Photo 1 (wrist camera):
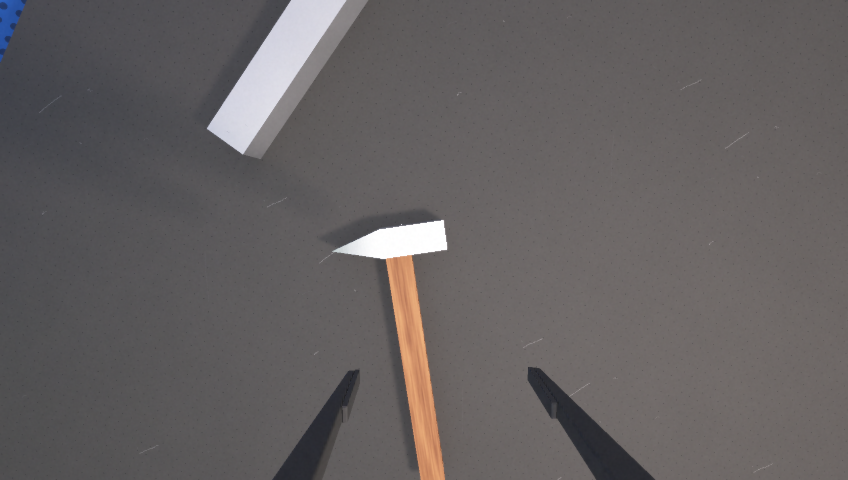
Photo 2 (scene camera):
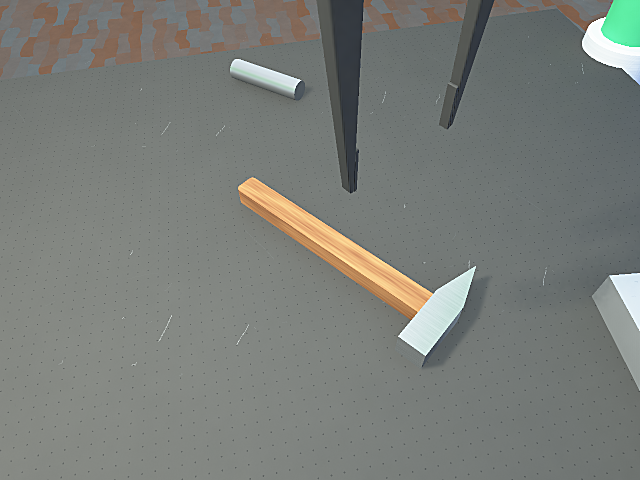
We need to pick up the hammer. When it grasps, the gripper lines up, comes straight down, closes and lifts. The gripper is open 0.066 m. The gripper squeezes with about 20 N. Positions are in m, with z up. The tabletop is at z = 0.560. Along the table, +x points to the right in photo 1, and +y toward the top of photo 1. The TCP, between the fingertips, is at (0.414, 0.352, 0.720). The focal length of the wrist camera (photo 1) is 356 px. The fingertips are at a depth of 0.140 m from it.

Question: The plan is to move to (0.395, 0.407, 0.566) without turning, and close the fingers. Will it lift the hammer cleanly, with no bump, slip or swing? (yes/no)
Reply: no

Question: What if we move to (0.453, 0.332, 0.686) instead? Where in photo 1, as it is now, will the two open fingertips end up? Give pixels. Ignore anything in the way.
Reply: (450, 380) and (582, 378)

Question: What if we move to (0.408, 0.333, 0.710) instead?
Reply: (350, 406) and (504, 403)

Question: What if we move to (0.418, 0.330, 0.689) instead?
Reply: (380, 387) and (514, 385)
